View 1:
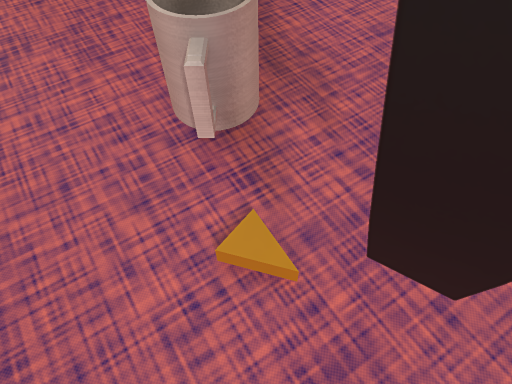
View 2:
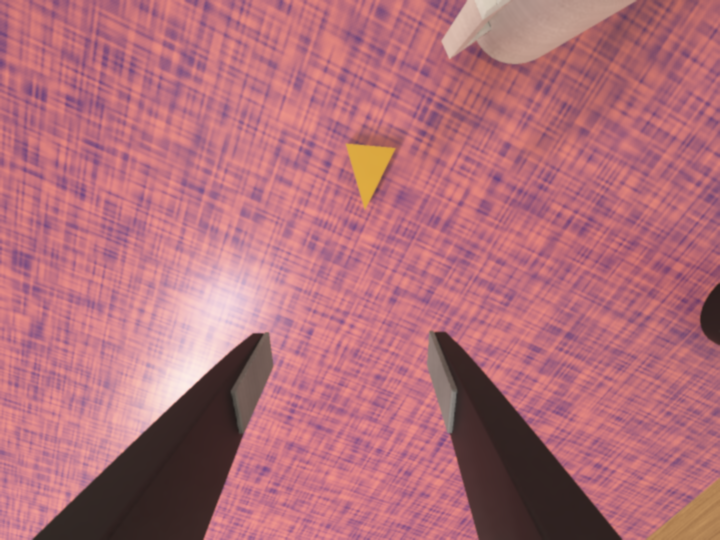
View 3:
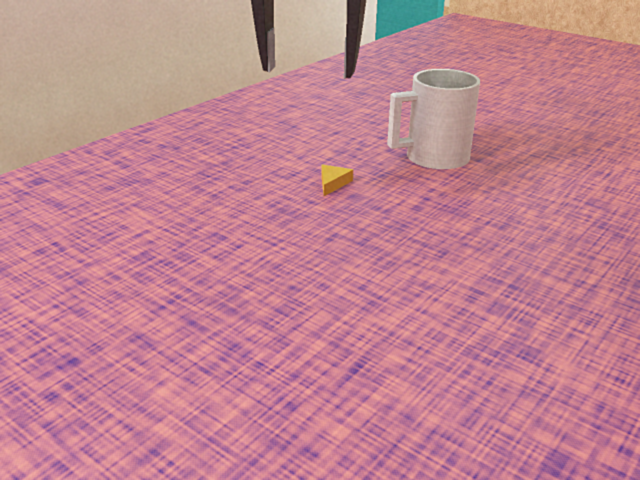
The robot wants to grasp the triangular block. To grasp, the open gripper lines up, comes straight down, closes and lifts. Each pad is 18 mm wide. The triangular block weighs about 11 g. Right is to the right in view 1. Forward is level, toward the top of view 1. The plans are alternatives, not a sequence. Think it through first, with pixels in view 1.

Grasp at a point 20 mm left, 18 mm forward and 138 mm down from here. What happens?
Open fingertips: (287, 343) and (341, 245)
Their height above the table: 8 mm
Way in: clear.
Between the pads: nothing. They close 4 mm to the side of it.
Answer: The fingers miss it, and close on air.

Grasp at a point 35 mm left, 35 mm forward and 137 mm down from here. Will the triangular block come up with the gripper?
Open fingertips: (259, 311) and (314, 221)
Their height above the table: 9 mm
Way in: clear.
The fingers overlap it by 5 mm from their tips.
Width at the pads: 12 mm
Once gripped, the pads press on it about 20° from head-on.
Weight: about 11 g
Center of mass: (255, 247), 22 mm horizontally from the middle of where it's gripped
The pads can hold that.
Answer: Yes.

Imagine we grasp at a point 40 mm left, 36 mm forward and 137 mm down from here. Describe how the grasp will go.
Open fingertips: (249, 310) and (305, 221)
Their height above the table: 8 mm
Way in: clear.
The fingers overlap it by 6 mm from their tips.
Width at the pads: 16 mm
Once gripped, the pads press on it about 20° from head-on.
Weight: about 11 g
Center of mass: (255, 247), 17 mm horizontally from the middle of where it's gripped
The pads can hold that.
Answer: It's held firmly, and lifts cleanly.

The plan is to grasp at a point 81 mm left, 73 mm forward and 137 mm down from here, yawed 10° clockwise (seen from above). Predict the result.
Open fingertips: (175, 245) and (250, 180)
Their height above the table: 9 mm
Way in: clear.
Between the pads: nothing. They close 11 mm to the side of it.
Answer: The fingers miss it, and close on air.
